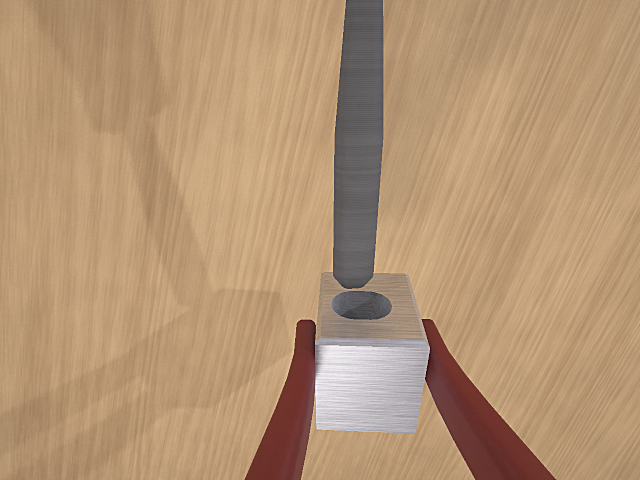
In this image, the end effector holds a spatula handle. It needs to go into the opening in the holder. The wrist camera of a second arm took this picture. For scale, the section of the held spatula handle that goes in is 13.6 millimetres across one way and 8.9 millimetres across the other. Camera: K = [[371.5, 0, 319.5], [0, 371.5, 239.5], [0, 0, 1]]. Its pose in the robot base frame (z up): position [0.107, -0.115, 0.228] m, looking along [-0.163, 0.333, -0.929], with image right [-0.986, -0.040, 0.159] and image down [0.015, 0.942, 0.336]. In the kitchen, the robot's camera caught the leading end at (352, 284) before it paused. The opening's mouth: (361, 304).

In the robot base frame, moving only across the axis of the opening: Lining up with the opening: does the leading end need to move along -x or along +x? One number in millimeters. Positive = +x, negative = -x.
-2.3

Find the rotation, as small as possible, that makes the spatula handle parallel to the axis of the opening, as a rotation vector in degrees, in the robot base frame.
[1, 0, 0]

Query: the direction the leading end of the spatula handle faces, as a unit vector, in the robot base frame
[-0.07, 0.99, -0.14]

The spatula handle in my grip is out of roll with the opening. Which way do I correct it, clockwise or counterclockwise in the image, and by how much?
Clockwise, by 8°.

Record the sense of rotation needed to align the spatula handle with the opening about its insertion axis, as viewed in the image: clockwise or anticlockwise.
clockwise

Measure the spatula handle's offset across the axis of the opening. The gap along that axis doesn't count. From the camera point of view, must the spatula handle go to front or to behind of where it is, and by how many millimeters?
To front, 3.1 mm

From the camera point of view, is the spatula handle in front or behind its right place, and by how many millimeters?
Behind, 3.1 mm

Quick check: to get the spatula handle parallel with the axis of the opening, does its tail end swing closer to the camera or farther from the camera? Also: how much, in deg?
Farther, 1 degree

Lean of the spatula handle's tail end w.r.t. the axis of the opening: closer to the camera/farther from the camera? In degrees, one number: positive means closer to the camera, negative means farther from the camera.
+1

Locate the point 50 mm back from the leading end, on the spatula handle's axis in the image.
(358, 133)

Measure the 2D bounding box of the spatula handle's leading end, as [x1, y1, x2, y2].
[340, 279, 364, 288]

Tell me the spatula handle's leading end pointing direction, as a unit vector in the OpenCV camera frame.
[0.01, 0.88, 0.47]

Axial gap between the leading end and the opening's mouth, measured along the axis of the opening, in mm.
6.0 mm

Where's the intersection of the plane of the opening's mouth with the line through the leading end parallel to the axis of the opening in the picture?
(352, 298)

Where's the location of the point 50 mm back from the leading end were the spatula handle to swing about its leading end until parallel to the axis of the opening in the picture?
(358, 133)

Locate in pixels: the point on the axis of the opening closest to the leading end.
(362, 289)

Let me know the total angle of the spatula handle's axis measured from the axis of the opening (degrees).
1 degree
